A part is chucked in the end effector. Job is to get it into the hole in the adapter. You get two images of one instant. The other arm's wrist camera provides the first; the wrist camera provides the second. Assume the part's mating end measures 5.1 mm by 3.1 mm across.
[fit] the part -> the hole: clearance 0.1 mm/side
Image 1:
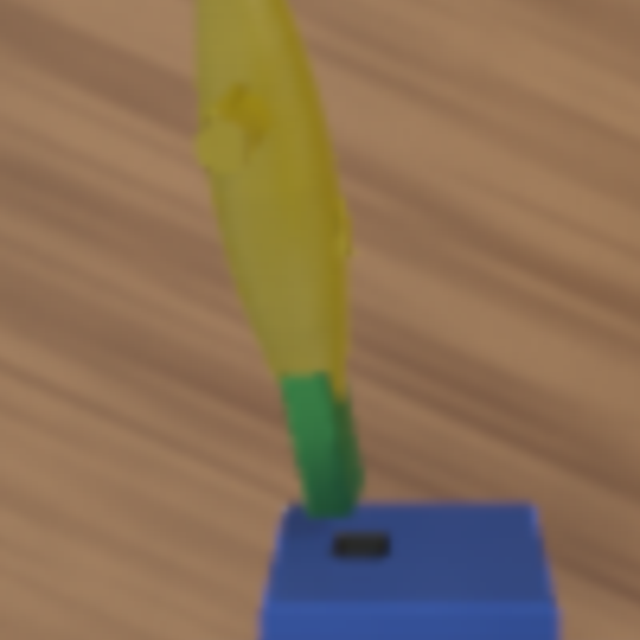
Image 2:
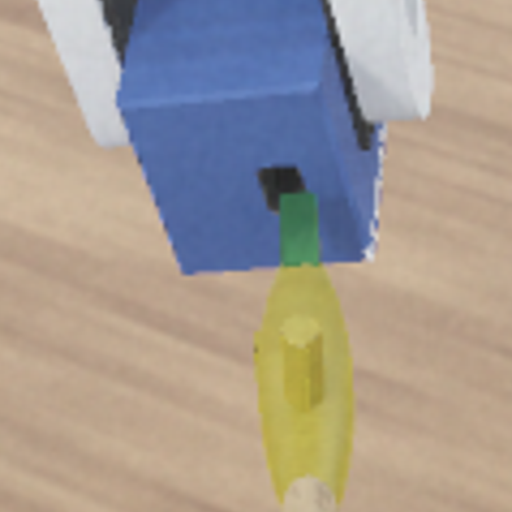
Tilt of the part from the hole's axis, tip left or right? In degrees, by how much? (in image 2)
Left, 6°
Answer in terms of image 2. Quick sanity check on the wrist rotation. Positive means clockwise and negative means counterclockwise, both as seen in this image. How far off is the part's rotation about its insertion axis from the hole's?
9°
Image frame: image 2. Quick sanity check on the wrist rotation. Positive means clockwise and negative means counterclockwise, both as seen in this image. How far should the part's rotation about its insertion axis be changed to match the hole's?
-9°
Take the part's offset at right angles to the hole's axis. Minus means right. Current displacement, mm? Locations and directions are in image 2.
-1.6 mm
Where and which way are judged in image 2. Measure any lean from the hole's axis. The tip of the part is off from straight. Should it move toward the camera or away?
toward
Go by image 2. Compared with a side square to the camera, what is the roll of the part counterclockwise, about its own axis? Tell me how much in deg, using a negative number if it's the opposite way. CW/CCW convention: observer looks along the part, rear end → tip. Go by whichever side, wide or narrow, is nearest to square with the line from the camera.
2
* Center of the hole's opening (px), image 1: (361, 544)
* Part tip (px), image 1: (336, 500)
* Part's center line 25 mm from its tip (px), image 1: (261, 114)
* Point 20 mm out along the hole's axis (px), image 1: (358, 229)
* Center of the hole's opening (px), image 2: (284, 190)
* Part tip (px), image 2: (299, 216)
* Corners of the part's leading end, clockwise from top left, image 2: (278, 192), (316, 190), (319, 240), (282, 242)
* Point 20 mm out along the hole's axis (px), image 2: (257, 380)
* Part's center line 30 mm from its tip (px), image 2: (308, 470)
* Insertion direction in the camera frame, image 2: [0.12, -0.64, 0.76]
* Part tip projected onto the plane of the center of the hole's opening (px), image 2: (302, 191)
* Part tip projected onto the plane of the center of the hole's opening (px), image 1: (337, 543)
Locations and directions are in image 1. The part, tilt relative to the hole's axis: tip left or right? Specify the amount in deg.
Right, 9°
